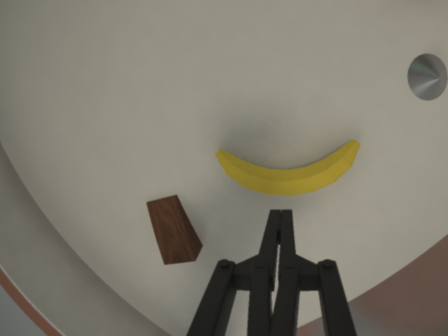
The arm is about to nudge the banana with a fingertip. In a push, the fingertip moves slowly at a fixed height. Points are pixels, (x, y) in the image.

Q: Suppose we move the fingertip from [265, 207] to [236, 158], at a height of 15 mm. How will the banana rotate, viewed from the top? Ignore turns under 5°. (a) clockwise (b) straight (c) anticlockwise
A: a
